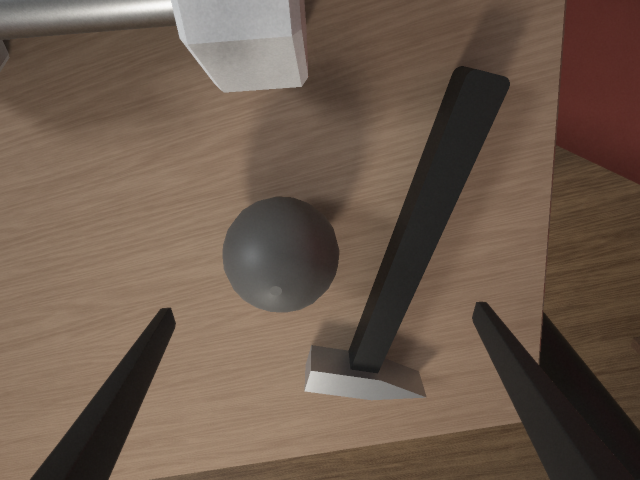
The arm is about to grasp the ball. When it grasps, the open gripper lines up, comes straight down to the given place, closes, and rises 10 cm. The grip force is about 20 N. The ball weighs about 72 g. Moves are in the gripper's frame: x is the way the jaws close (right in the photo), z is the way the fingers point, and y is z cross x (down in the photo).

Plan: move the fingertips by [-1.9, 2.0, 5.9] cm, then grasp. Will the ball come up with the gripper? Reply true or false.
true

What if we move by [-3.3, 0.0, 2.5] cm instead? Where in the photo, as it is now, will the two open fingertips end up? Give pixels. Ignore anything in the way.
[114, 274] and [368, 269]
